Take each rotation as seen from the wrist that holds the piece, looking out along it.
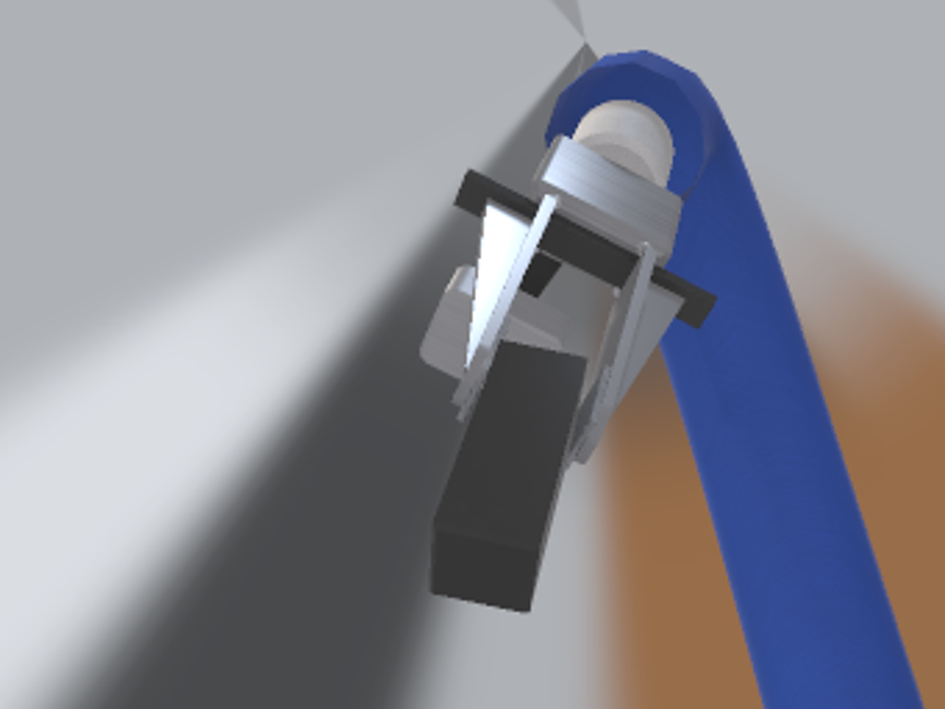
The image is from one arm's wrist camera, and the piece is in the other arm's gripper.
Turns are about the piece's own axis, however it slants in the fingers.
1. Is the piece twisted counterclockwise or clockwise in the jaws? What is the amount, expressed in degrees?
clockwise, 16 degrees
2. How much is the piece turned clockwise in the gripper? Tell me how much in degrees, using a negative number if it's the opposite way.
16
